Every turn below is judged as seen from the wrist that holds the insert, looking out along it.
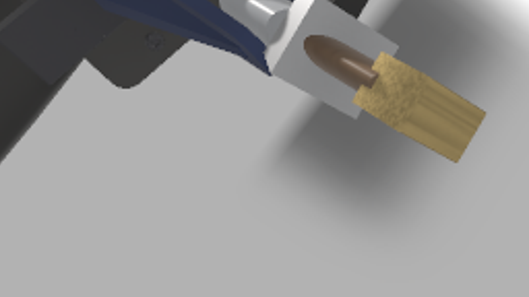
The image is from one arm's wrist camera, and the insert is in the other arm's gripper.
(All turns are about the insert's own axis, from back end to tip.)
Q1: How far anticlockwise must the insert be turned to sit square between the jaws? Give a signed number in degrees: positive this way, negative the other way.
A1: 18
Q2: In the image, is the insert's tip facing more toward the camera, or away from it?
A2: toward
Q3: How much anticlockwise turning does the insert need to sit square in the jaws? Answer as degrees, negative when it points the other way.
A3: 18
